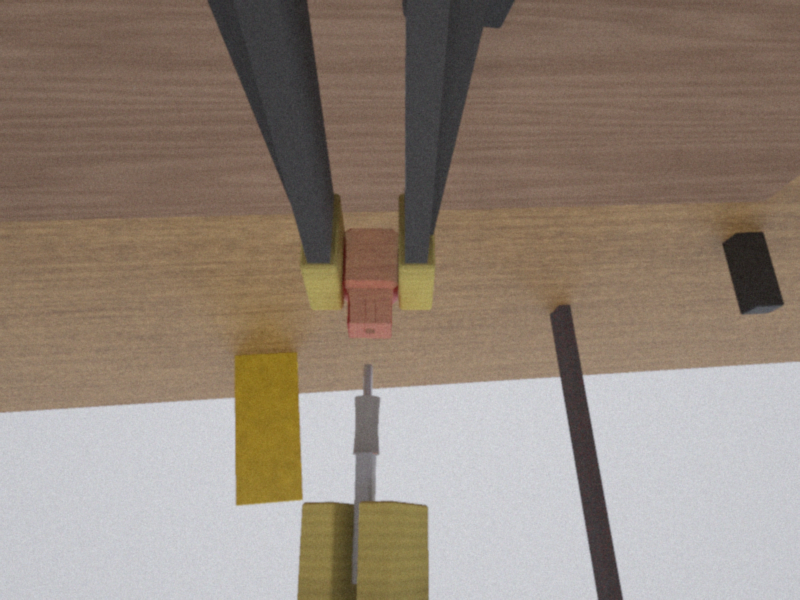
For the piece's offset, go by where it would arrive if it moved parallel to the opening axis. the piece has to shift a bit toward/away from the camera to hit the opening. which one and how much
toward, 1 mm

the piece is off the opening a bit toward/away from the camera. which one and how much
away, 1 mm

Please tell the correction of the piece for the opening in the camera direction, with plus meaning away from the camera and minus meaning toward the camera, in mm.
-1 mm
